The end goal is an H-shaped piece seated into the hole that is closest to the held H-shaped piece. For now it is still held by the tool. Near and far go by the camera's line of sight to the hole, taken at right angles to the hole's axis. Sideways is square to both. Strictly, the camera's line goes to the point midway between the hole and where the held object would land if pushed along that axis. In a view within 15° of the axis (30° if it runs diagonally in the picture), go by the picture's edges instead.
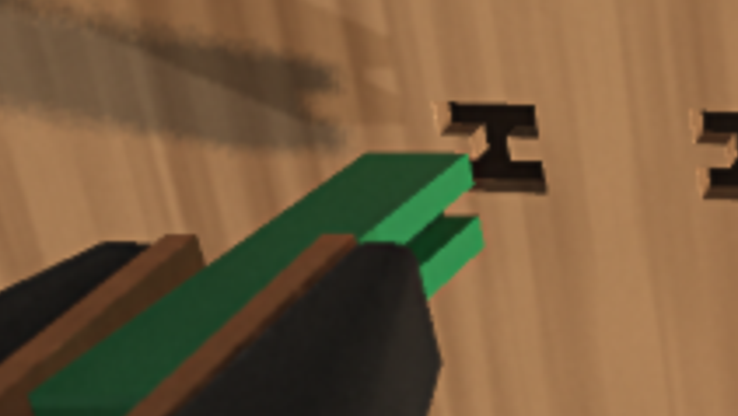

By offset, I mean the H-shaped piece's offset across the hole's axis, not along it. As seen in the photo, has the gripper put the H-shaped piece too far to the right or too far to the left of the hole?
It has put it too far to the left.
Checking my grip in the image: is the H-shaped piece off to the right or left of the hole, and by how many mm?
Left, 0.7 mm
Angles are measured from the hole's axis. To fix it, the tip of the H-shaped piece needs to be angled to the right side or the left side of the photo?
It needs to be angled to the left side.
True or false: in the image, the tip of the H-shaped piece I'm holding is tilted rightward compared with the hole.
True
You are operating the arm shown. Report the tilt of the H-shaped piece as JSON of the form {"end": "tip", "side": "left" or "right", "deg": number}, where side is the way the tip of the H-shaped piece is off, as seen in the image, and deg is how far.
{"end": "tip", "side": "right", "deg": 3.2}
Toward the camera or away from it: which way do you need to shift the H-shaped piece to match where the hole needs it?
Away
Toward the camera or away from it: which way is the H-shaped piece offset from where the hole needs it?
Toward
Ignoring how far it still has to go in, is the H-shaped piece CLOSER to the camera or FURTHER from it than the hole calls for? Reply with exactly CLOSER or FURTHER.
CLOSER
